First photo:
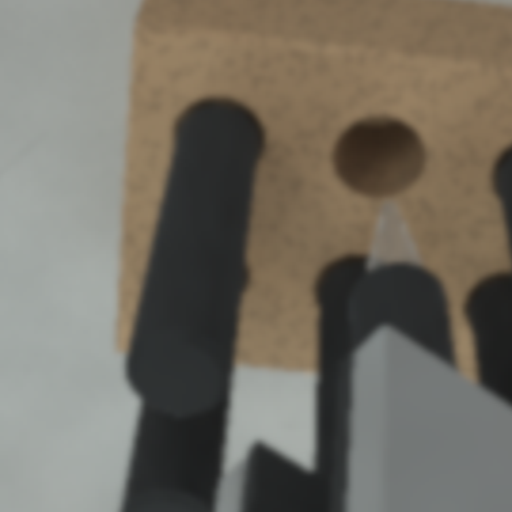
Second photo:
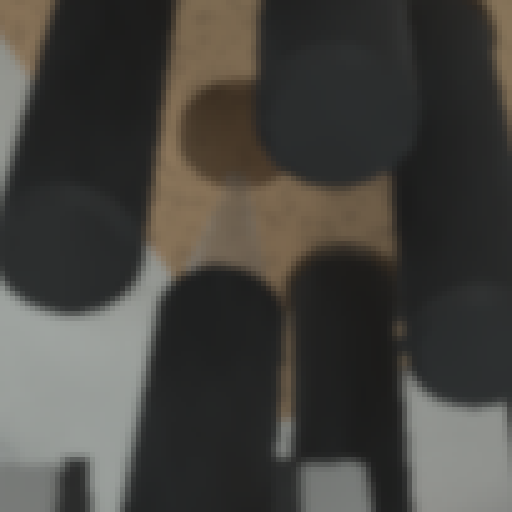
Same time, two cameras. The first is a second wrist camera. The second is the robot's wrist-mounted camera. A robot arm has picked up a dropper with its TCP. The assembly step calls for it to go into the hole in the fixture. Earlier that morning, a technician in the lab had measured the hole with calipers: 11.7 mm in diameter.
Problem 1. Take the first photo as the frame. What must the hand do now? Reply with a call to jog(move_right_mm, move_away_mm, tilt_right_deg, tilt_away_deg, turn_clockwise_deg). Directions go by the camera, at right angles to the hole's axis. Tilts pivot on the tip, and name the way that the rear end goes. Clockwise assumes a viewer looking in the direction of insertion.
jog(-0.9, -0.9, -1, 2, 0)
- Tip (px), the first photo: (389,206)
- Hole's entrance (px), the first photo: (379,157)
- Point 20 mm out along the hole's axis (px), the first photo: (382,242)
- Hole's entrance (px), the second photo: (239,134)
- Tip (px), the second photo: (237,179)
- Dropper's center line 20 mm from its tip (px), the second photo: (222,309)
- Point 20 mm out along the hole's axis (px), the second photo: (233,250)
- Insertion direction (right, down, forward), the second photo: [0.05, -0.55, 0.84]
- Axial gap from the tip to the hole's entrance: 10.5 mm
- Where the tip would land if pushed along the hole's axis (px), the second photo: (240,122)
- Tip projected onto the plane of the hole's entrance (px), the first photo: (387,163)

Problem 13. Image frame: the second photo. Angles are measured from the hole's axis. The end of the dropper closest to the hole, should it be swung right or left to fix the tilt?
It should be swung left.
